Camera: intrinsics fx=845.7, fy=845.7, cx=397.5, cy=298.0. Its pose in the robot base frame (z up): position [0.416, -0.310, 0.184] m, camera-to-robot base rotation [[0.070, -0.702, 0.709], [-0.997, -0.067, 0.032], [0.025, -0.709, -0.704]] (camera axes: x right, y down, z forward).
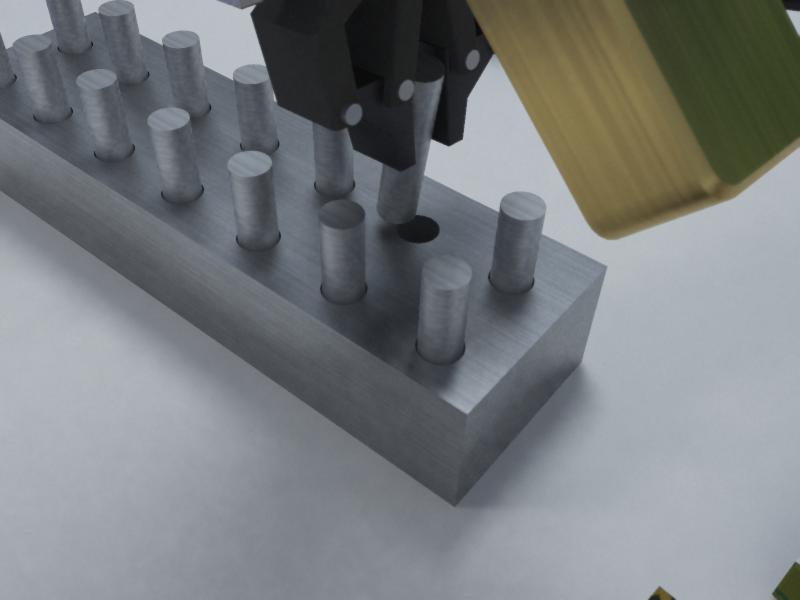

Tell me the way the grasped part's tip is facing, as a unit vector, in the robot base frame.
[0.13, 0.11, -0.99]
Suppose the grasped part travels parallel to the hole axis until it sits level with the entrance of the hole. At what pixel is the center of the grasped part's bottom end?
(396, 220)
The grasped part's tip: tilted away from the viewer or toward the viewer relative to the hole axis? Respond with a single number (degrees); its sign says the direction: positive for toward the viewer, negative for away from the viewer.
-7
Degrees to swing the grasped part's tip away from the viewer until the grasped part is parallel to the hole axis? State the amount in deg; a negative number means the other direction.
-7
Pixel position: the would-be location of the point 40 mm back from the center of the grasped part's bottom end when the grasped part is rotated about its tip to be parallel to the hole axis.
(400, 75)
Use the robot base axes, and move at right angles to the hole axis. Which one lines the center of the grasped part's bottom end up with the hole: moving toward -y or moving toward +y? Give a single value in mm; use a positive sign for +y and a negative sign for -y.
-6.1
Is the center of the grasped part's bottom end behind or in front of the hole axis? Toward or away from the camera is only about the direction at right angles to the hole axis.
behind
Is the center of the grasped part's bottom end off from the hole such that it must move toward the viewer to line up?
yes
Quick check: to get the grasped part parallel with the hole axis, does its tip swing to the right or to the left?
right
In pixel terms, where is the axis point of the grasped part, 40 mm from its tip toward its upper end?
(417, 89)
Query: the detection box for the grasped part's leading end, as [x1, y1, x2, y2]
[376, 194, 416, 223]
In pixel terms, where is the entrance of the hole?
(417, 228)
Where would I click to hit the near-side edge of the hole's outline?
(417, 243)
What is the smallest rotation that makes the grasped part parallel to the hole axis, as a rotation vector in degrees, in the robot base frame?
[-6, 7, 0]
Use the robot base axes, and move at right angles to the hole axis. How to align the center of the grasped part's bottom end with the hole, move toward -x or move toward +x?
-x
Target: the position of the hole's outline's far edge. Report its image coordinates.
(418, 215)
